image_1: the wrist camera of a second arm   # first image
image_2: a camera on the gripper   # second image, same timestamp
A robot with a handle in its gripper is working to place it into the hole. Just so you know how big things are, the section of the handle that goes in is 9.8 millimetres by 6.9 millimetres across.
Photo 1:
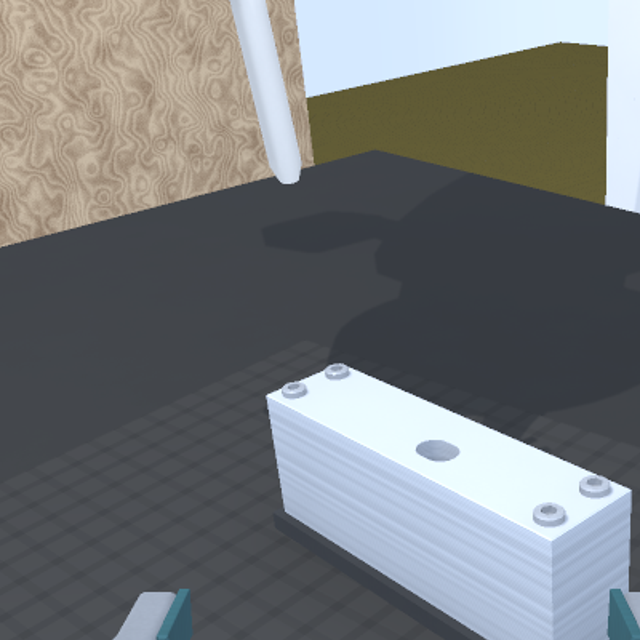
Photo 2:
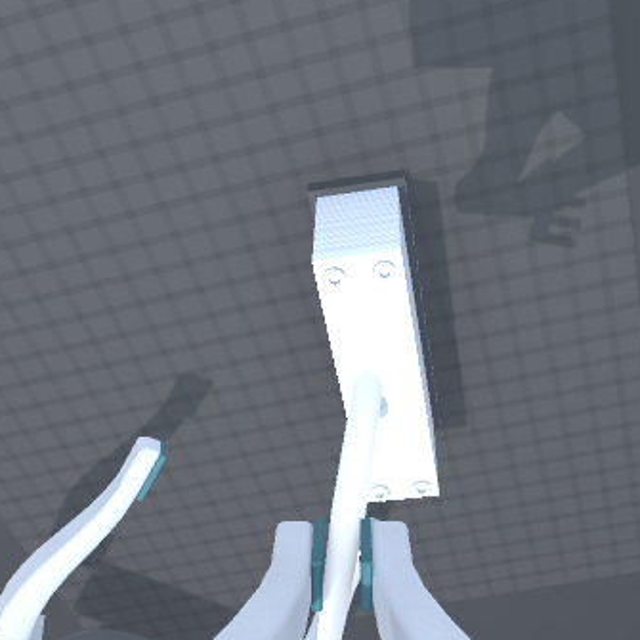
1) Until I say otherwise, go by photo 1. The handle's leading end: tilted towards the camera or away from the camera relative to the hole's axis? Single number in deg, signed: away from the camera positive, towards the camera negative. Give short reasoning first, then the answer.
If it were straight, the handle would be seen about 76° from end-on
It's seen about 73° from end-on
Its rear end leans 76 - 73 = 3° towards the camera, so its leading end points away from the camera
Final answer: 3
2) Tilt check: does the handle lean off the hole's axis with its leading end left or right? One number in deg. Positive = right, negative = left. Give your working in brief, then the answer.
Leading end at [289, 180]
30 mm back along its center line: [260, 57]
If it were straight, that would be at [272, 54]
The difference has a component of 11.5 px left
At about 4.25 px/mm, that's 11.5 / 4.25 = 2.7 mm
Its rear end leans asin(2.7 / 30) = 5° that way, so its leading end points right
Final answer: 5
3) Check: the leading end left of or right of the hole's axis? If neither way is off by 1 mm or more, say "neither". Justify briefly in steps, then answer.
Leading end at [289, 180], hole at [437, 450]
Gap along the axis ≈ 54.1 mm
Pushed straight in, it lands at [315, 374]
Its miss has a component of 112.5 px left
Scale that way ≈ 3.92 px/mm
Offset = 112.5 / 3.92 = 28.7 mm
Final answer: Left
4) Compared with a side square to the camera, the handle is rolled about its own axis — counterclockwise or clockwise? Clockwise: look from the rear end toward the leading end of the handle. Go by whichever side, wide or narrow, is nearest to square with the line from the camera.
Counterclockwise
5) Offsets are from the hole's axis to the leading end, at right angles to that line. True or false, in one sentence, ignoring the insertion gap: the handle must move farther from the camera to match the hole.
False, it must not move farther from the camera.
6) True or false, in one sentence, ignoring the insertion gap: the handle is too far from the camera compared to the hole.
True, it is too far from the camera.
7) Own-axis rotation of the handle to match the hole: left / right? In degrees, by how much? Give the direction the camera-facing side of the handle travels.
13 degrees right
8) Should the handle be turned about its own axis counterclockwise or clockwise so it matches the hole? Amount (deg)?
13 degrees counterclockwise
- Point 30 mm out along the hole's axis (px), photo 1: [428, 332]
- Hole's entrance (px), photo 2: [375, 407]
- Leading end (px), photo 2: [369, 379]
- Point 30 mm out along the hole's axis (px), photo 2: [376, 474]
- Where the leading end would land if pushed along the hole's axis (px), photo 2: [368, 257]
